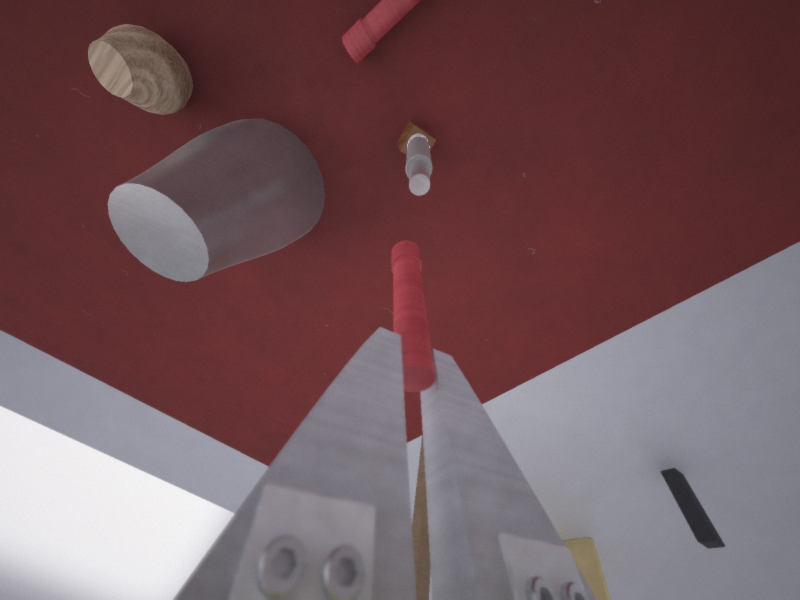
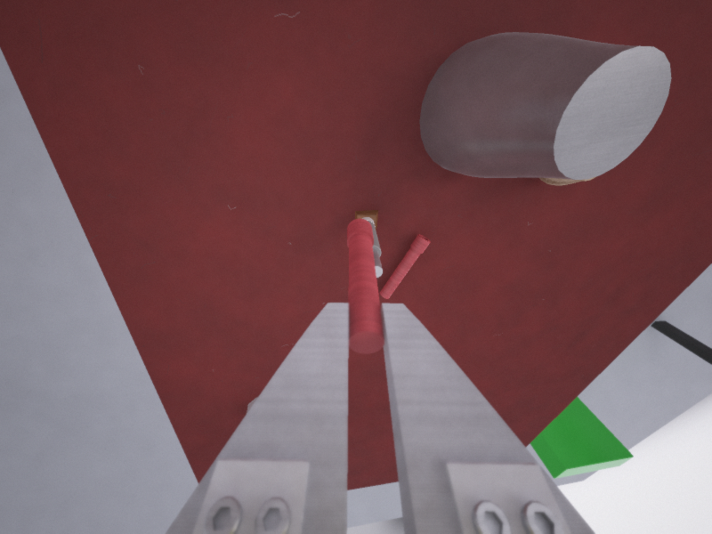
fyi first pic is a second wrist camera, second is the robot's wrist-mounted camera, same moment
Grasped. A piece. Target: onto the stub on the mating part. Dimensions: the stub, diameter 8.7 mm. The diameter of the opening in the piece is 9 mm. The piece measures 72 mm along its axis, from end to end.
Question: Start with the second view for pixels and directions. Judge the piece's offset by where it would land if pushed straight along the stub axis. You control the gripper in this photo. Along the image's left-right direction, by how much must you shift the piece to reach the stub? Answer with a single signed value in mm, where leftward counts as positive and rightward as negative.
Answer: -5 mm

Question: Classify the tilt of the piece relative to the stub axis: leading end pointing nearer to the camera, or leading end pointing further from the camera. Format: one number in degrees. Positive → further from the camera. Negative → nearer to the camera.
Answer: -4

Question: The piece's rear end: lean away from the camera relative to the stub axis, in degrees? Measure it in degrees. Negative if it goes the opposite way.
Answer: 4

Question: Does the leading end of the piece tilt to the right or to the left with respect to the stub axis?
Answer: Right

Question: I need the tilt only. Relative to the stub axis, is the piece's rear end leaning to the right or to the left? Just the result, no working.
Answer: Left

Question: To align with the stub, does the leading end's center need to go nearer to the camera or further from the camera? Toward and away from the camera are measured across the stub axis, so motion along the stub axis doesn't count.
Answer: Further

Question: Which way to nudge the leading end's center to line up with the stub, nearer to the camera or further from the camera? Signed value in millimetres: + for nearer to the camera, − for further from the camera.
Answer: -31

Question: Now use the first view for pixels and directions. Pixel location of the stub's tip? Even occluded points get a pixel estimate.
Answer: (419, 185)

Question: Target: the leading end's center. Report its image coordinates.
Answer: (405, 253)

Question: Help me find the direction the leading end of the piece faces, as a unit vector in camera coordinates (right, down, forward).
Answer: [0.01, -0.59, 0.80]

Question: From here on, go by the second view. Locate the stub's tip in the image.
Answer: (375, 272)

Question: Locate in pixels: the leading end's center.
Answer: (359, 229)

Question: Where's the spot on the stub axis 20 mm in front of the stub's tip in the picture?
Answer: (379, 292)

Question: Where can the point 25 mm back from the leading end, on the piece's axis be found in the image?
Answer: (361, 256)

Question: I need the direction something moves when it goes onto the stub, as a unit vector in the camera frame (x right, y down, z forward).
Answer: [-0.01, -0.54, 0.84]

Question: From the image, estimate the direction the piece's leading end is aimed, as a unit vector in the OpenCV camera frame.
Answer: [0.01, -0.59, 0.80]

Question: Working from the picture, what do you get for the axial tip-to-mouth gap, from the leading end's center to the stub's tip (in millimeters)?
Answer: 2 mm

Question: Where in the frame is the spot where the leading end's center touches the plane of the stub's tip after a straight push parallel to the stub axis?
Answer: (359, 227)

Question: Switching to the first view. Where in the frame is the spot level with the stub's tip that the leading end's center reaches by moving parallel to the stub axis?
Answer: (405, 250)
